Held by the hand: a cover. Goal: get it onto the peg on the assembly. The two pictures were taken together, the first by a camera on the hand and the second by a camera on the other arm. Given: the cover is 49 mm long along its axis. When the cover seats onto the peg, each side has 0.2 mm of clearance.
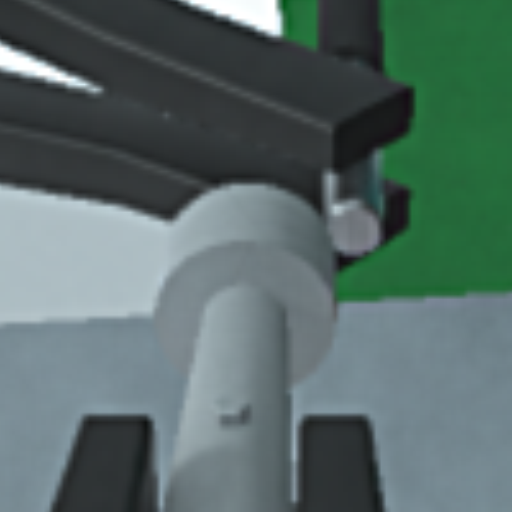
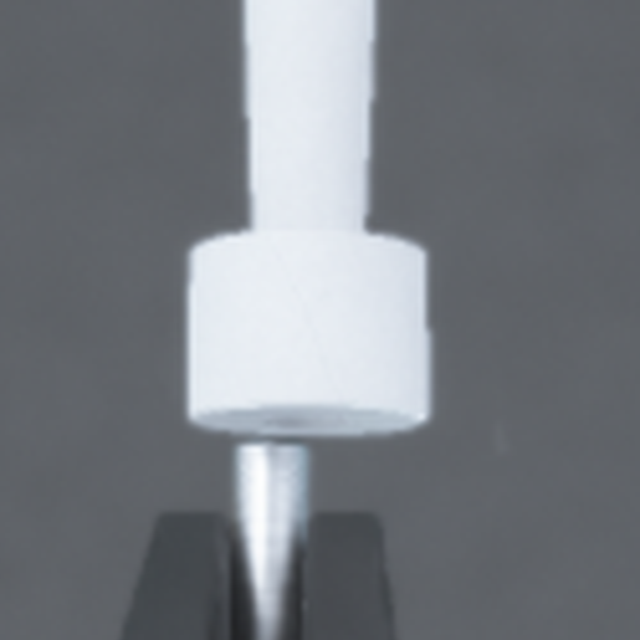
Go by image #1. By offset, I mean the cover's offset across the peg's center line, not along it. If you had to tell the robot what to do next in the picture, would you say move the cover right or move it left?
I'd say move it right.

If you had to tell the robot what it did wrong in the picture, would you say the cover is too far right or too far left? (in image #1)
I'd say it's too far left.

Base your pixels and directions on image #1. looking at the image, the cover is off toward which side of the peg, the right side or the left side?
the left side

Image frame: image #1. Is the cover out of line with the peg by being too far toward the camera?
No

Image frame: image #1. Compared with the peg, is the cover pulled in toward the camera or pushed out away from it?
Pushed out

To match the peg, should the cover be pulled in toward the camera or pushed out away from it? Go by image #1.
Pulled in
